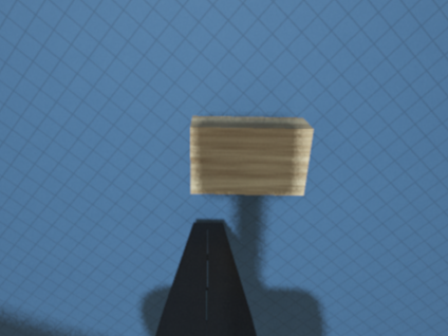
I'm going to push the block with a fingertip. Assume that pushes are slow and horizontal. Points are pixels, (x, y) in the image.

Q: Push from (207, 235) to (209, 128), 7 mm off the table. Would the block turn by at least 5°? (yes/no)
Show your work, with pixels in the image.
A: In the image, it goes mostly up.
The center of mass is at (247, 155).
The push's line passes left of the center of mass.
Pushing up, left of the center of mass, turns it clockwise.
Answer: yes
